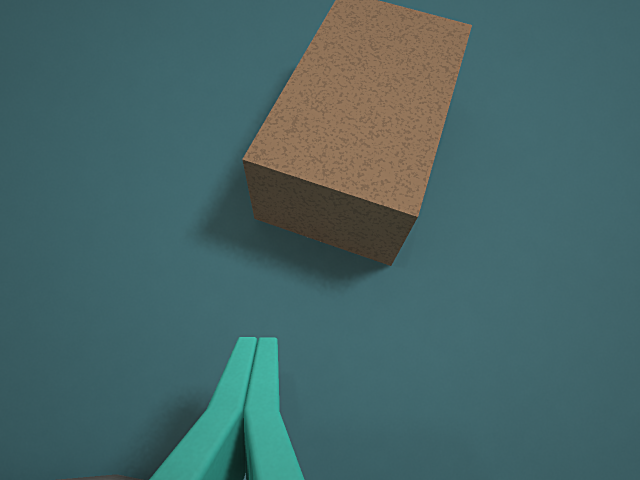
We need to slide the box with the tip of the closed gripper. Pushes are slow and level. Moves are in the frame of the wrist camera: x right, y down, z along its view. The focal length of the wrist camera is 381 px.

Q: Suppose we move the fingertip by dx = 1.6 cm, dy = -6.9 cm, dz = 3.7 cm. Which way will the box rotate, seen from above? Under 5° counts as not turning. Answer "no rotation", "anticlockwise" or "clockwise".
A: clockwise
